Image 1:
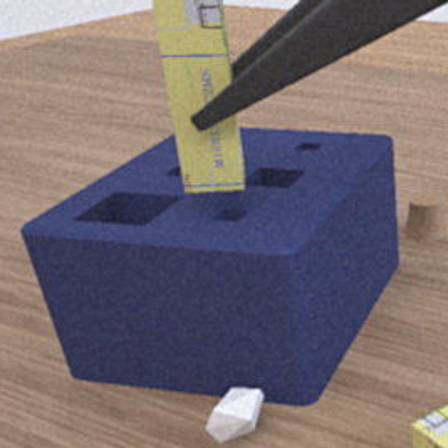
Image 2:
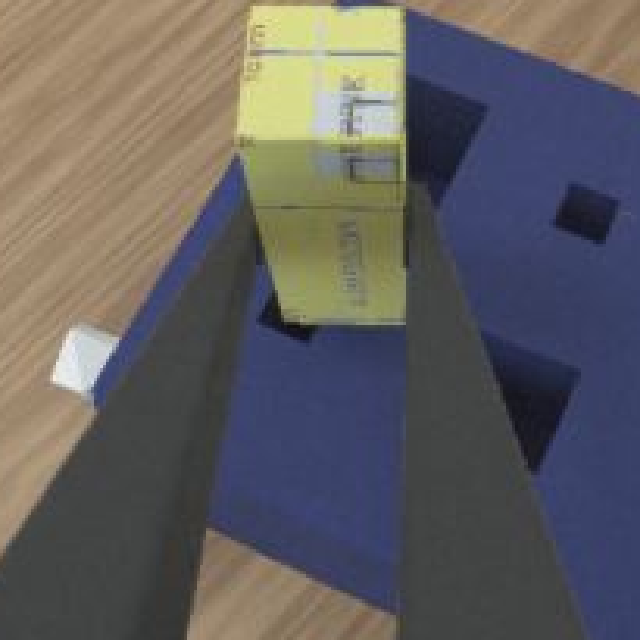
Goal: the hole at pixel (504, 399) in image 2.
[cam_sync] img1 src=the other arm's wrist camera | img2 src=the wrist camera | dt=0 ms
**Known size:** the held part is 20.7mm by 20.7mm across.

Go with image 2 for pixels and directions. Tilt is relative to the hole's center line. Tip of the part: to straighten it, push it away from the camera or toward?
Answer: Toward
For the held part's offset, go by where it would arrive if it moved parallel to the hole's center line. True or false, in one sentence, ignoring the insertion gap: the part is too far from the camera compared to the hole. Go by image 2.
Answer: True, it is too far from the camera.
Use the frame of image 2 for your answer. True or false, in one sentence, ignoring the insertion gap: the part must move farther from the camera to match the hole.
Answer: False, it must not move farther from the camera.
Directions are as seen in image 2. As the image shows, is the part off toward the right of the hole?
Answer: No
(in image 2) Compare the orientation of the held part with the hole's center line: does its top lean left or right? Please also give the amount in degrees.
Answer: left, 1°
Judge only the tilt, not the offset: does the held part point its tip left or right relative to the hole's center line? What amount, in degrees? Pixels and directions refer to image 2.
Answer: right, 1°
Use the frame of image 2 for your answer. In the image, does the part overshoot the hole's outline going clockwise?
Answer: No.
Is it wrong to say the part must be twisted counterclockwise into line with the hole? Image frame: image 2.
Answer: Yes
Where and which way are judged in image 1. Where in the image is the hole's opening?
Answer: (273, 177)
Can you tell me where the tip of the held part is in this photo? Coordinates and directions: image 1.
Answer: (216, 181)
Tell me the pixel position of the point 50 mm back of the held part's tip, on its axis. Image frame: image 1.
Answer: (194, 36)
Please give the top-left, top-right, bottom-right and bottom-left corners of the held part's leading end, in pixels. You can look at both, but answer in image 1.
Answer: (190, 173), (243, 171), (243, 190), (186, 192)
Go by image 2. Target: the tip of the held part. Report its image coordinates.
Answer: (346, 270)
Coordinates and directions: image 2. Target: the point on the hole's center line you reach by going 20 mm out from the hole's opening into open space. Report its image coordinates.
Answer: (514, 359)
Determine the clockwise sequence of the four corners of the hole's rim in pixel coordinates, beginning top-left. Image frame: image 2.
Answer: (472, 326), (581, 370), (537, 475), (423, 427)
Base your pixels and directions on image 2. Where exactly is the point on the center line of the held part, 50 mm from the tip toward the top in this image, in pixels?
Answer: (329, 130)
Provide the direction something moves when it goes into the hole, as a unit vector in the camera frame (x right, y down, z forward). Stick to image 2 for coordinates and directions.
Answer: [-0.01, 0.60, 0.80]
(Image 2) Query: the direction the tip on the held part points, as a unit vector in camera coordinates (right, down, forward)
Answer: [0.01, 0.57, 0.82]
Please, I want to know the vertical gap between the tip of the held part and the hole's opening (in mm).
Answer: 10 mm
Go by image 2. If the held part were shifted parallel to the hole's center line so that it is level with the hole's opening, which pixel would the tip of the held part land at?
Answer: (348, 292)
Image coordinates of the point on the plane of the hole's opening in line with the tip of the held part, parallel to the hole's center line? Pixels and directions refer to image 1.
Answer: (220, 206)
